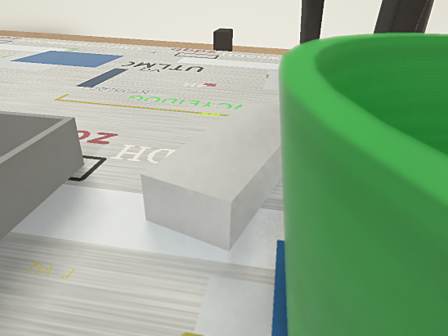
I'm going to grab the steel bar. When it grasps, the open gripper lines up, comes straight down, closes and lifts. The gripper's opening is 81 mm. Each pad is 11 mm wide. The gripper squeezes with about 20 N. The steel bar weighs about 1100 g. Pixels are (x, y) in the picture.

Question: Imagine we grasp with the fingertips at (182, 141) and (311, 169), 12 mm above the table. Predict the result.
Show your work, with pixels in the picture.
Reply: Way in: clear.
The fingers overlap it by 13 mm from their tips.
Width at the pads: 44 mm
Once gripped, the pads press on it head-on.
Weight: about 1100 g
Center of mass: (244, 154), 1 mm horizontally from the middle of where it's gripped
The pads can hold that.
Answer: It's held firmly, and lifts cleanly.
